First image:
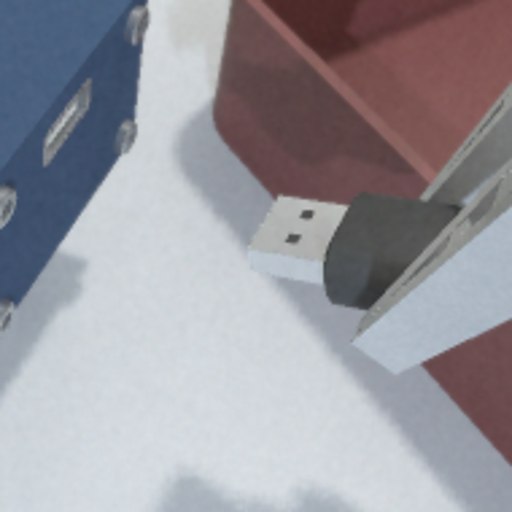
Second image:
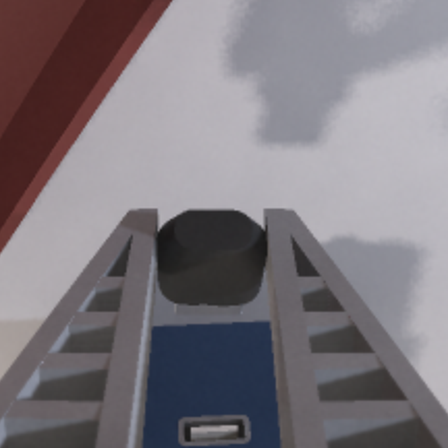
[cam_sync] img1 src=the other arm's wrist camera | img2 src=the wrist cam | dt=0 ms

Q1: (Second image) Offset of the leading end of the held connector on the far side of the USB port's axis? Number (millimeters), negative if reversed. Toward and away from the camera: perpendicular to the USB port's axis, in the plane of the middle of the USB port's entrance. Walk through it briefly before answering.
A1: The second image: tip at x=207, y=303, USB port at x=214, y=430
The first image: tip at x=265, y=232, USB port at x=67, y=121
Let g be the gap along the axis, d the offset away from the second image's camera, and s the offset to the right in the second image
s ≈ -1.2 mm
In the second image it looks 23.1 mm out along the axis: 0.54 g + 0.84 d = 23.1
In the first image it looks 32.0 mm out along the axis: 0.95 g + 0.21 d - 0.21 s = 32.0
Solving: g = 31.9 mm, d = 7.0 mm
Final answer: 7.0
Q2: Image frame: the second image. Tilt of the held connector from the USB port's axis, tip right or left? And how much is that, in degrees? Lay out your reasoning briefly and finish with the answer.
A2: Tip at x=207, y=303
30 mm back along its center line: x=213, y=234
If it were straight, that would be at x=207, y=182
The difference has a component of 5.9 px right
At about 6.38 px/mm, that's 5.9 / 6.38 = 0.9 mm
Its rear end leans asin(0.9 / 30) = 2° that way, so its tip points left
Final answer: Left, 2°
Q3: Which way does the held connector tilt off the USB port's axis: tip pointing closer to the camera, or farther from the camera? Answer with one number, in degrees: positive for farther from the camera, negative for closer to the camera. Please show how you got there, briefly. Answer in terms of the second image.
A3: Tip at x=207, y=303
30 mm back along its center line: x=213, y=234
If it were straight, that would be at x=207, y=182
The difference has a component of 43.8 px closer to the camera
At about 4.42 px/mm, that's 43.8 / 4.42 = 9.9 mm
Its rear end leans asin(9.9 / 30) = 19° that way, so its tip points farther from the camera
Final answer: 19
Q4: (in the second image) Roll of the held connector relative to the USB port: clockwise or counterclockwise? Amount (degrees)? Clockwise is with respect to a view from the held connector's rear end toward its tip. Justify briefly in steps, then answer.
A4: Across its tip, its midline runs from x=174, y=303 to x=240, y=304
Matched to the USB port, that would run from x=174, y=305 to x=240, y=302
So it's rolled about 3° clockwise
Final answer: Clockwise, 3°
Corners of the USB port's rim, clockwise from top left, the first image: x=87, y=84, x=85, y=107, x=46, y=160, x=47, y=137
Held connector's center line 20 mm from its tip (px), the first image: x=401, y=256
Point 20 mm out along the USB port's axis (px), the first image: x=193, y=172
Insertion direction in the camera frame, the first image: [-0.89, -0.35, 0.28]
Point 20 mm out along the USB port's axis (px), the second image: x=214, y=372
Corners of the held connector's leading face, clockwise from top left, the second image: x=175, y=291, x=240, y=292, x=240, y=315, x=174, y=314
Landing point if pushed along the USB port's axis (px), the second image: x=208, y=402
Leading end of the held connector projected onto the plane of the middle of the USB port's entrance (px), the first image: x=67, y=151
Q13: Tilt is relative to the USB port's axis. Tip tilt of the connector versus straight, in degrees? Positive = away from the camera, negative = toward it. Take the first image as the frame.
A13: +15°
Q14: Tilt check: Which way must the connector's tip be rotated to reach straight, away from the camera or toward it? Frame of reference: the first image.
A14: The tip must be rotated 15° toward the camera.
